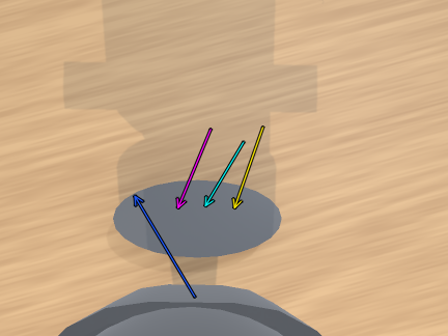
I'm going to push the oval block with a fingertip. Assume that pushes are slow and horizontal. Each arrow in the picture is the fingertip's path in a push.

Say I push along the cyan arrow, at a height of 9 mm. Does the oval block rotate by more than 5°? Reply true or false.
false
